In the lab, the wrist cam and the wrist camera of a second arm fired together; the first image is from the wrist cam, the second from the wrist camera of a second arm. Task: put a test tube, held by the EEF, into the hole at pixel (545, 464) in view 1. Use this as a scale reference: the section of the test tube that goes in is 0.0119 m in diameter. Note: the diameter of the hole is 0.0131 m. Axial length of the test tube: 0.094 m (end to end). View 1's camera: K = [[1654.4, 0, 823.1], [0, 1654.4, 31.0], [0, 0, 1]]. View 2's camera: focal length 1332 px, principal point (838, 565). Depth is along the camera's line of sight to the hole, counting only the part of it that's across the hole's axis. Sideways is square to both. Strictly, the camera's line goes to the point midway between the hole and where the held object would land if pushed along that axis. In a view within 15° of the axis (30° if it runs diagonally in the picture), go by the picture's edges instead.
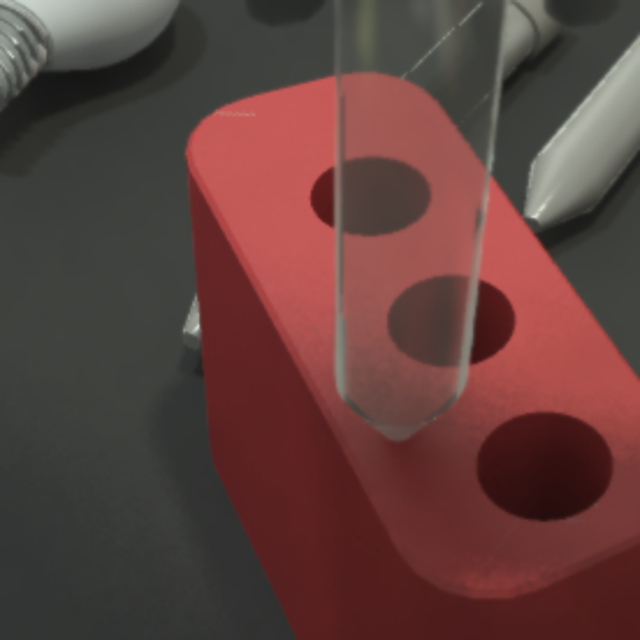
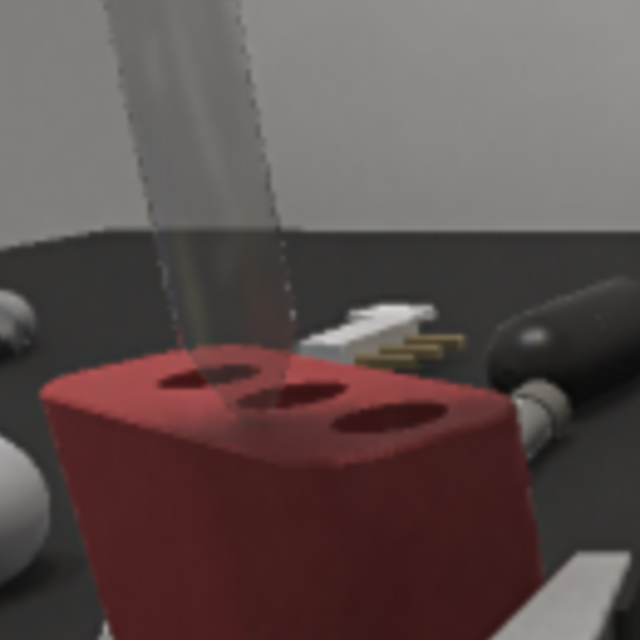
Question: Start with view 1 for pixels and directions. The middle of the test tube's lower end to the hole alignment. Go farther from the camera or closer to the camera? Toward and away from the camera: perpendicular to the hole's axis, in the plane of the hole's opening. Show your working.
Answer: View 1: leading end at (398, 427), hole at (545, 464)
View 2: leading end at (257, 425), hole at (390, 417)
Let g be the gap along the axis, d the offset away from view 1's camera, and s the offset to the right in view 1
s ≈ -14.0 mm
In view 1 it looks 2.6 mm out along the axis: 0.63 g + 0.78 d + 0.05 s = 2.6
In view 2 it looks 1.2 mm out along the axis: 0.97 g + 0.24 d + 0.01 s = 1.2
Solving: g = 0.4 mm, d = 3.9 mm
Final answer: Closer
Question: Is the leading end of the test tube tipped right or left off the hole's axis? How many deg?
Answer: 2 degrees left
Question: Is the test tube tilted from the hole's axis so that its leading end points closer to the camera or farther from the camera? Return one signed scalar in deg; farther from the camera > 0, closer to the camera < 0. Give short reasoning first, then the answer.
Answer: If it were straight, the test tube would be seen about 40° from end-on
It's seen about 29° from end-on
Its top leans 40 - 29 = 11° closer to the camera, so its leading end points farther from the camera
Final answer: 11
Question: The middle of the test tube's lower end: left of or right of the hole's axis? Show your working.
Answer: Leading end at (398, 427), hole at (545, 464)
Gap along the axis ≈ 0.4 mm
Pushed straight in, it lands at (398, 430)
Its miss has a component of 148.6 px left
Scale that way ≈ 10.62 px/mm
Offset = 148.6 / 10.62 = 14.0 mm
Final answer: Left
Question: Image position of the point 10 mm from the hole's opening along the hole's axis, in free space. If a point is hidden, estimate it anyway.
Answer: (552, 394)
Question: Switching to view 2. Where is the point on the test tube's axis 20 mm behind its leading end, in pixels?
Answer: (221, 250)
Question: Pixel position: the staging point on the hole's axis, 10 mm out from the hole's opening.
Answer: (373, 329)
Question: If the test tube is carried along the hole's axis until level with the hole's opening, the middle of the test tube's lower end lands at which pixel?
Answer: (257, 428)
